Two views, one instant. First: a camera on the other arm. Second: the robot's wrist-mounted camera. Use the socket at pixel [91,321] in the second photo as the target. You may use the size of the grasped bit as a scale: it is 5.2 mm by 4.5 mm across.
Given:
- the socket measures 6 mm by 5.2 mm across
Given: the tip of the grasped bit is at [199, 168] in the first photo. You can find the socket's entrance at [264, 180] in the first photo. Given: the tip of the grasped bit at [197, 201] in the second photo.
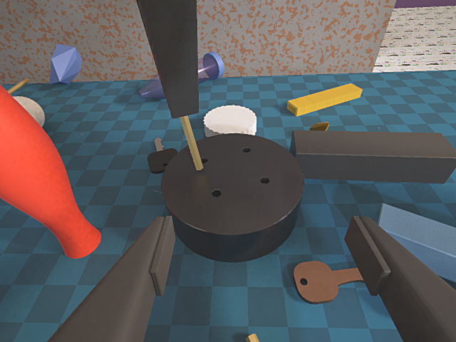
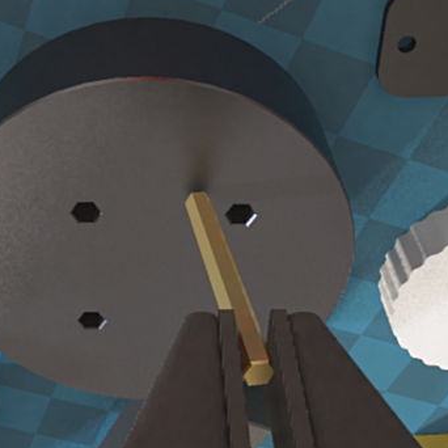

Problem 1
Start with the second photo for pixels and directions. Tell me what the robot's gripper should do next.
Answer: Swing the grasped bit's tail end 7.4 deg left and 5.8 deg farther from the camera, pivoting on its leading end. Shift the grasped bit 21.7 mm left and 35.8 mm farther from the camera. Then slide it straight in.
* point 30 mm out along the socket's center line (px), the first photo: [267, 140]
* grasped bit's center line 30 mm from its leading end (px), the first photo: [186, 126]
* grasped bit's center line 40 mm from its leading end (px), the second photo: [245, 334]
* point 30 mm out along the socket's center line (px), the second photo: [80, 433]
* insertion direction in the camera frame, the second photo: [0.00, -0.56, 0.83]
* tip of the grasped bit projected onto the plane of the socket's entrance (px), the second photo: [197, 195]
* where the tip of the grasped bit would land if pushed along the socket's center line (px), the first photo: [200, 170]
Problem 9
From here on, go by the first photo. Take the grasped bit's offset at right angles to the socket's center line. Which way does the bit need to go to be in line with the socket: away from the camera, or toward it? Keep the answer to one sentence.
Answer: It needs to go toward the camera.
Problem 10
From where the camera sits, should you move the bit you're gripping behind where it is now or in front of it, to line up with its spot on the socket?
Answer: In front
